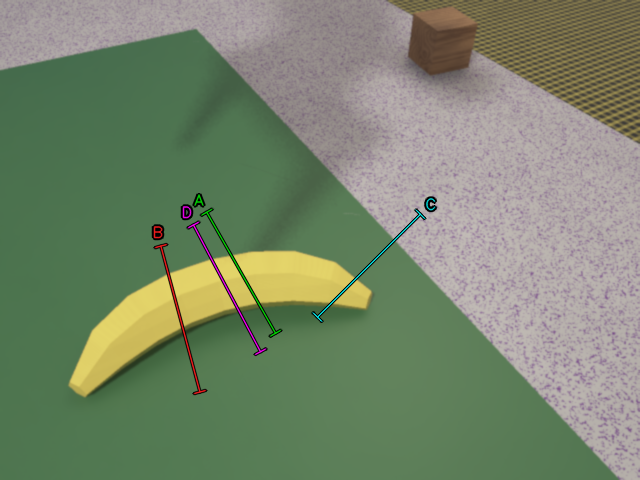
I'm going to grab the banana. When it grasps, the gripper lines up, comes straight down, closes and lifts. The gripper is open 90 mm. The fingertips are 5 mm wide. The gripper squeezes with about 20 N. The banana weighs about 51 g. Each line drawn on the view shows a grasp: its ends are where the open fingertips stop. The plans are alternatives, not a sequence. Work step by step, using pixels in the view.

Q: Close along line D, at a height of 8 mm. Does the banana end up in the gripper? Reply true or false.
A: Open fingertips: (193, 224) and (260, 351)
Way in: clear.
The fingers overlap it by 17 mm from their tips.
Width at the pads: 28 mm
Once gripped, the pads press on it about 10° from head-on.
Weight: about 51 g
Center of mass: (221, 298), 8 mm horizontally from the middle of where it's gripped
The pads can hold that.
Answer: true

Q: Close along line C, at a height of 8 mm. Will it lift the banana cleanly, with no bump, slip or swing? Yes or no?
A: Open fingertips: (317, 317) and (420, 214)
Way in: clear.
The fingers overlap it by 10 mm from their tips.
They only catch its edge, so the first finger pushes it aside.
Answer: No
